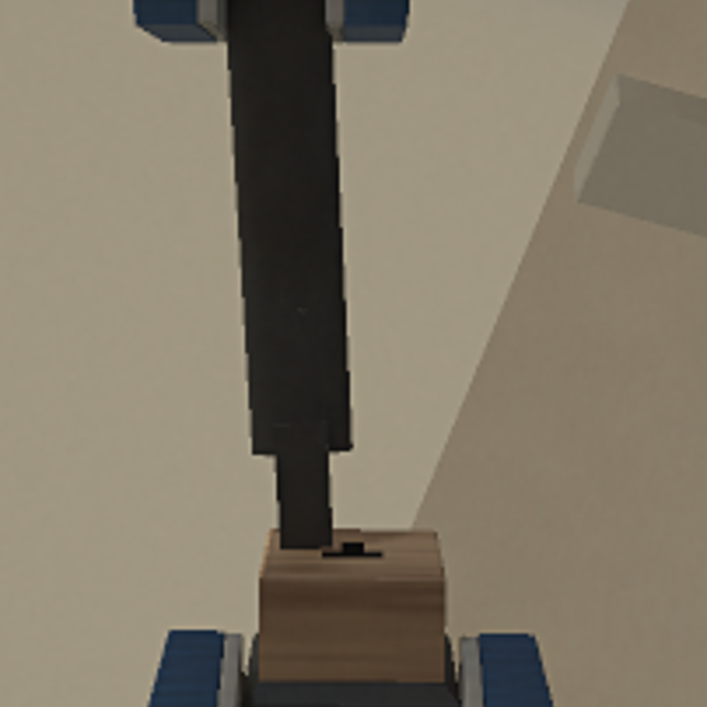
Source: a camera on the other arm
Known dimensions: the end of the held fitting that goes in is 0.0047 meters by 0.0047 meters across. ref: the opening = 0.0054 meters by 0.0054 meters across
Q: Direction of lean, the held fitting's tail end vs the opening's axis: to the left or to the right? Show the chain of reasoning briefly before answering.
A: Tip at (307, 542)
30 mm back along its center line: (289, 208)
If it were straight, that would be at (308, 208)
The difference has a component of 19.8 px to the left
At about 11.52 px/mm, that's 19.8 / 11.52 = 1.7 mm
Its tail end leans asin(1.7 / 30) = 3° that way, so its tip points to the right
Answer: Left

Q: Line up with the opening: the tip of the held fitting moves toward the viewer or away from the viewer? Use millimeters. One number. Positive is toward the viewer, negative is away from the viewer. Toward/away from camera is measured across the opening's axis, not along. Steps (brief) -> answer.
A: Tip at (307, 542), opening at (352, 550)
Gap along the axis ≈ 0.3 mm
Pushed straight in, it lands at (307, 545)
Its miss has a component of 4.5 px away from the viewer
Scale that way ≈ 2.91 px/mm
Offset = 4.5 / 2.91 = 1.5 mm
Answer: 1.5

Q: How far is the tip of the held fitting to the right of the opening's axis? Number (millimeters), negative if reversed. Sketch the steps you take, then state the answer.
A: Tip at (307, 542), opening at (352, 550)
Gap along the axis ≈ 0.3 mm
Pushed straight in, it lands at (307, 545)
Its miss has a component of 45.1 px to the left
Scale that way ≈ 11.1 px/mm
Offset = 45.1 / 11.1 = 4.1 mm
Answer: -4.1

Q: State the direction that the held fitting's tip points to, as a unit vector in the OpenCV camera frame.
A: [0.05, 0.98, 0.20]
